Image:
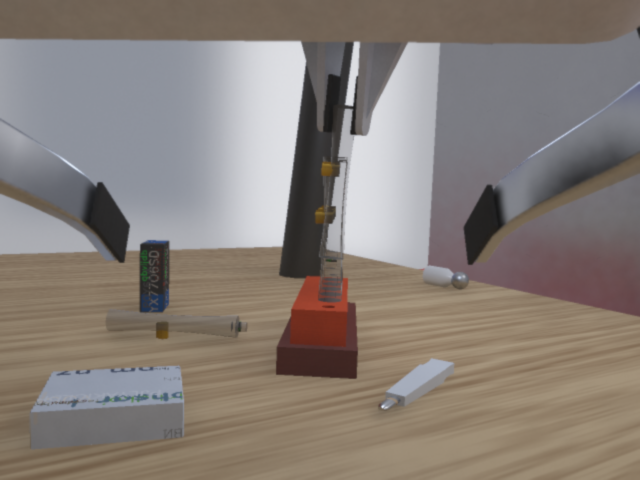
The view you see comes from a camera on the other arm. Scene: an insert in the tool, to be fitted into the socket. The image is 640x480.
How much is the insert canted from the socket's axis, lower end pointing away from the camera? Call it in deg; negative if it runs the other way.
-1
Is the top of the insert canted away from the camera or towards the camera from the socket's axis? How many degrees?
away, 1°
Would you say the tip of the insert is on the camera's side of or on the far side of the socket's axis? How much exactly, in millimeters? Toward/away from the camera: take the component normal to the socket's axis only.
Can't tell exactly from this view: somewhere between 2 mm to the camera's side and 8 mm to the far side. A closer look or another angle would help.
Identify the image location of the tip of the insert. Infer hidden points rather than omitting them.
(330,268)
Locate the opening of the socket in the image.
(328,306)
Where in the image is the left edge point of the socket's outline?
(321,306)
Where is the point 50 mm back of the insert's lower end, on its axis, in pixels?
(340,163)
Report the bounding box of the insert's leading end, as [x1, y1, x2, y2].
[324, 267, 336, 269]
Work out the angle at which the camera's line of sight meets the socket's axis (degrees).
78°
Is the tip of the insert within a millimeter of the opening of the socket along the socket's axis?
no
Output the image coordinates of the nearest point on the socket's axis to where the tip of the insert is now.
(329,269)
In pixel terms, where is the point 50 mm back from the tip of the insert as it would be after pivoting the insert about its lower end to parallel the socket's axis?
(334,163)
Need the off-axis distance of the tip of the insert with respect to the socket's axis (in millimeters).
3 mm
